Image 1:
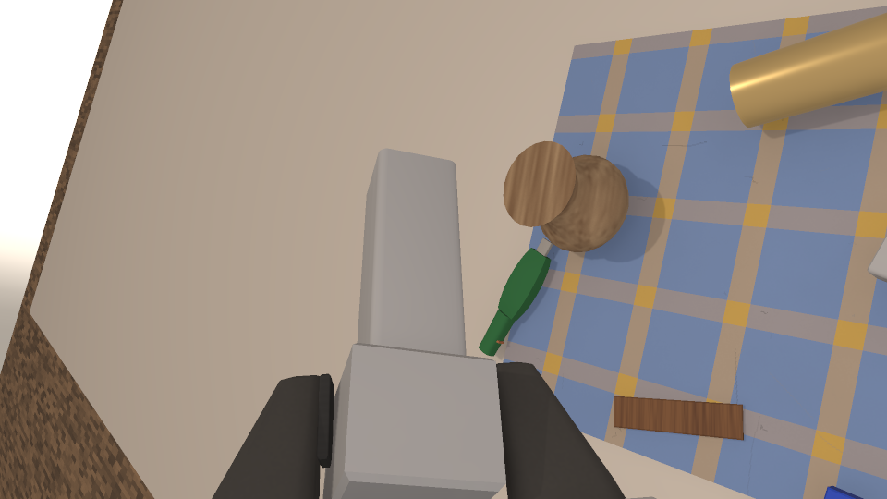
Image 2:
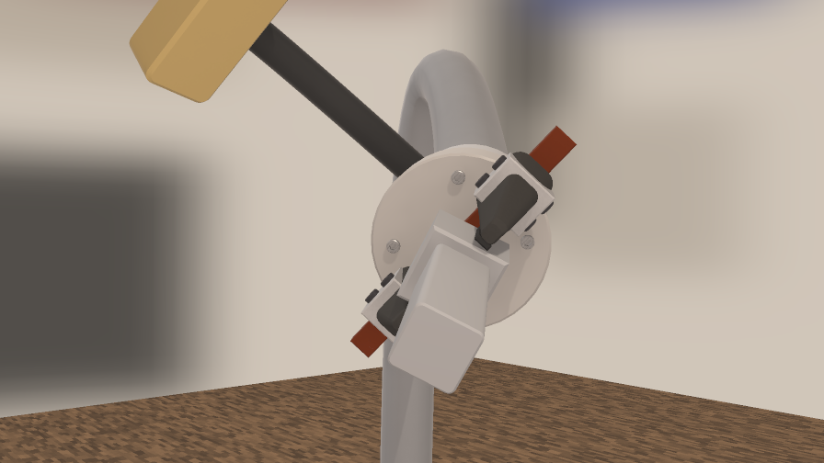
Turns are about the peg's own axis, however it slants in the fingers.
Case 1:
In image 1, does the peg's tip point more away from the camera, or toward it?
away
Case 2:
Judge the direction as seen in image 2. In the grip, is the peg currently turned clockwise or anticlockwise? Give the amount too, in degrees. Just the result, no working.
anticlockwise, 16 deg
